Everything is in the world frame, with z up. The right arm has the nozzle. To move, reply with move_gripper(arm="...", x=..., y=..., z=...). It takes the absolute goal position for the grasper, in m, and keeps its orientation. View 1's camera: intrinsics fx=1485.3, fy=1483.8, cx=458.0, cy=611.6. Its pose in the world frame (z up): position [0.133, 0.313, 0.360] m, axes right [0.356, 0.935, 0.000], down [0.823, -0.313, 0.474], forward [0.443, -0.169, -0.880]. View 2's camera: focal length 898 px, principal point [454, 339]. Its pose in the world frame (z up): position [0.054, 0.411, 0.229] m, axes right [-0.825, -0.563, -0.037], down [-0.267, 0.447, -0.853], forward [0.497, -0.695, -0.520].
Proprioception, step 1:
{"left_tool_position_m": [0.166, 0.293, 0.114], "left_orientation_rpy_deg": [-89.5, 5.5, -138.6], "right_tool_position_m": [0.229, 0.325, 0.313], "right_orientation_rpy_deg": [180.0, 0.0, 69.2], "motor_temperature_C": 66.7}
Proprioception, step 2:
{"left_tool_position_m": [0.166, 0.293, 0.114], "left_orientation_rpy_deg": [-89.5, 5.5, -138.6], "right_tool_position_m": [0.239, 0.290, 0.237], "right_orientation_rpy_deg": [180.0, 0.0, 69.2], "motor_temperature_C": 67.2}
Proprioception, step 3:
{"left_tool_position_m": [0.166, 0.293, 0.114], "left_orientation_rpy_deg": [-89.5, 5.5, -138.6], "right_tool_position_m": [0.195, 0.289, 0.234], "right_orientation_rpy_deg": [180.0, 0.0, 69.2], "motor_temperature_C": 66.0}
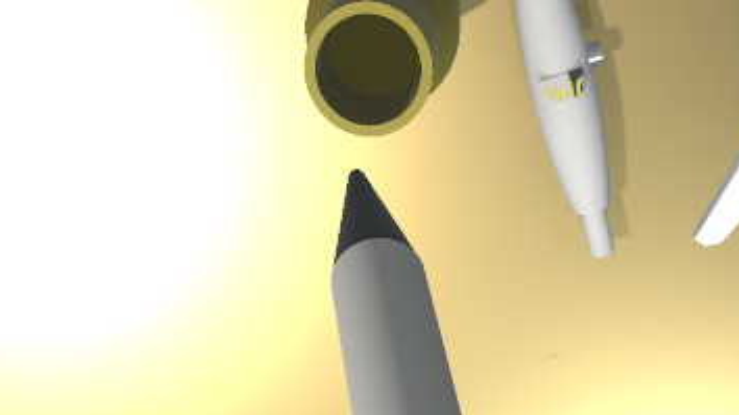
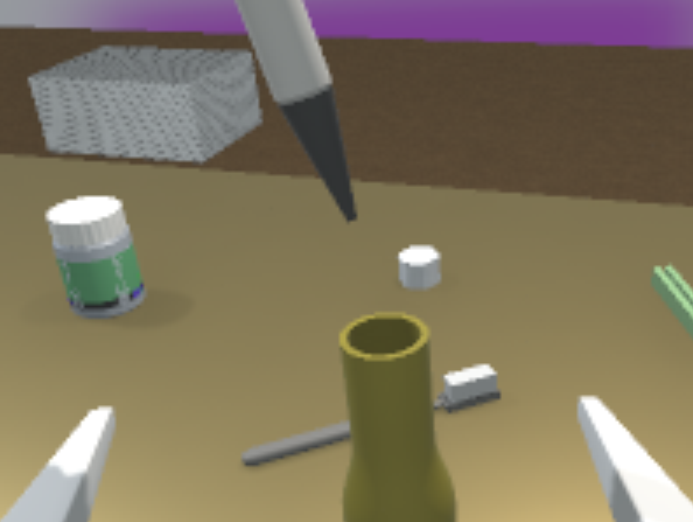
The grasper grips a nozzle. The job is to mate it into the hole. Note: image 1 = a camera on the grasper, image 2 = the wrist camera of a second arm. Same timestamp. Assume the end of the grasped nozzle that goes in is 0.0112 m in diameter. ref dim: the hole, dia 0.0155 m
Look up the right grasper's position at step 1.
[0.229, 0.325, 0.313]

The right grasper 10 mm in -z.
move_gripper(arm="right", x=0.195, y=0.289, z=0.224)
